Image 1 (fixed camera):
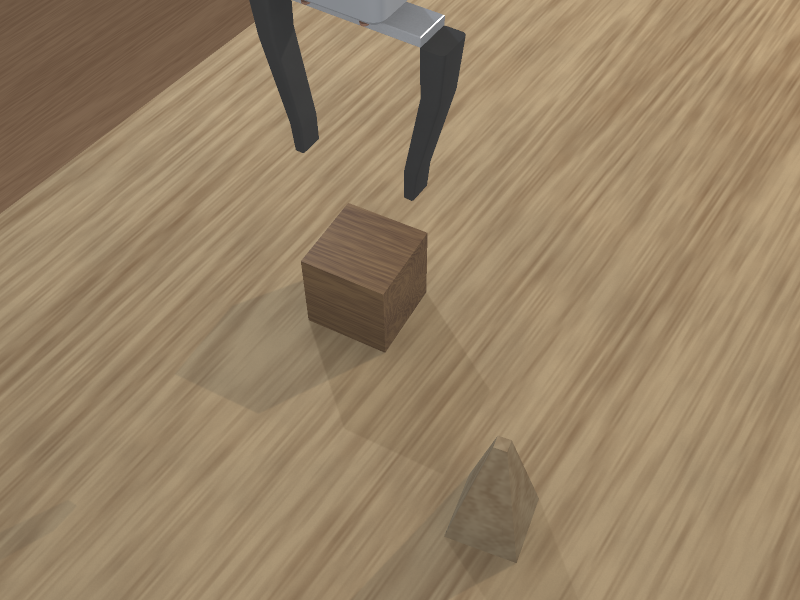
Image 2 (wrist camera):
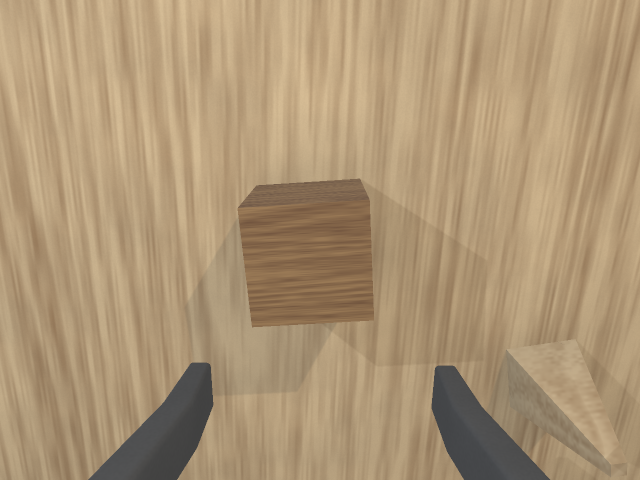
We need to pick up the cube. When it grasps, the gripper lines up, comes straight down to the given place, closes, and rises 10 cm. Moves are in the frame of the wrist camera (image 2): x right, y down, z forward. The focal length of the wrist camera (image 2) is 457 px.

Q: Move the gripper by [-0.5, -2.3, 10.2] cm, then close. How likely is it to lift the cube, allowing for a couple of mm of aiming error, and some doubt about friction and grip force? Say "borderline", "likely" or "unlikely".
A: likely

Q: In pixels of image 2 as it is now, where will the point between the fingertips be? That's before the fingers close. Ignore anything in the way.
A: [311, 282]
